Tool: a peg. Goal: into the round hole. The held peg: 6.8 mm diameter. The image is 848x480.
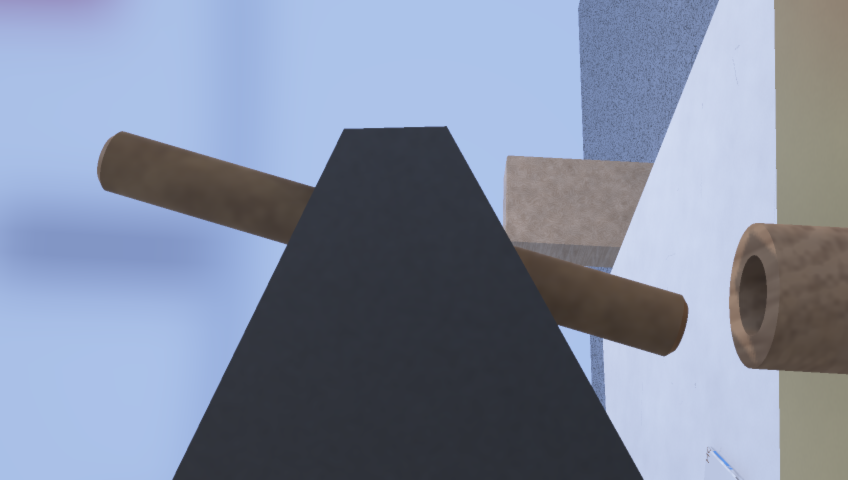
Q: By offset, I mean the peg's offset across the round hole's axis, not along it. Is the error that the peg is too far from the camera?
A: Yes
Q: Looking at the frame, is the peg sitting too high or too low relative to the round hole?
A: Too low
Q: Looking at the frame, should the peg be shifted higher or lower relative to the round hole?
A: Higher
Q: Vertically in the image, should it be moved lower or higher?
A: Higher
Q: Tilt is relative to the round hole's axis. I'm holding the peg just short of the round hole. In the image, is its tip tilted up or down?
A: Down
